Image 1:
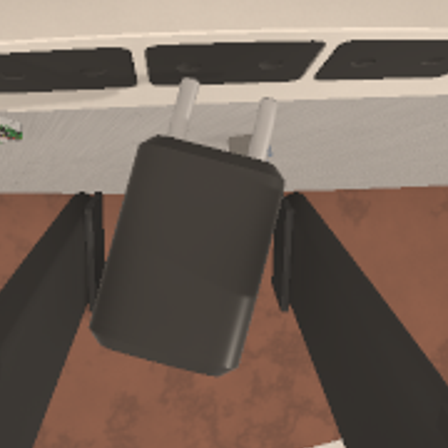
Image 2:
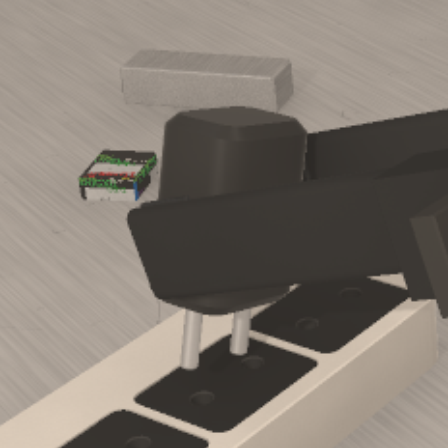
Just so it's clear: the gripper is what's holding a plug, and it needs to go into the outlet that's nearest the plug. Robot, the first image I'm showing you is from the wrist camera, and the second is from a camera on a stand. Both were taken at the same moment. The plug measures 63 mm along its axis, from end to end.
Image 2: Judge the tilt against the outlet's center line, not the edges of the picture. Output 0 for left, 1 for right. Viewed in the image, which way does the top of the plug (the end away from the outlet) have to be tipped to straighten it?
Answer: 0

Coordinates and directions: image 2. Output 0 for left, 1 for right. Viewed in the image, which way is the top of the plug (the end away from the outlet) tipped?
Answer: 1

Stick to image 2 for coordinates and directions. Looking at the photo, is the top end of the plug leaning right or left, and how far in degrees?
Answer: Right, 12°

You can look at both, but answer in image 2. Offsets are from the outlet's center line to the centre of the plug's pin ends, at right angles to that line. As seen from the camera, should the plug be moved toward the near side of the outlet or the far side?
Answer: near

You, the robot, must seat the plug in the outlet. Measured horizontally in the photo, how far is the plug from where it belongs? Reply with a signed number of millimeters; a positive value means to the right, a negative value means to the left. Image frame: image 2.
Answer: -3 mm

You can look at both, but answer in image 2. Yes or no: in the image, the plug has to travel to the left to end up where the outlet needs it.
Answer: No

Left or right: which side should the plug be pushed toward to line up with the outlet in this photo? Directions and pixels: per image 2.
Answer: right

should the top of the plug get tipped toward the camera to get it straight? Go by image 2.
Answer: yes

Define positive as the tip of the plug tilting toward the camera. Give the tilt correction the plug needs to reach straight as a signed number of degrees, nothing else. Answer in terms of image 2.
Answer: -13
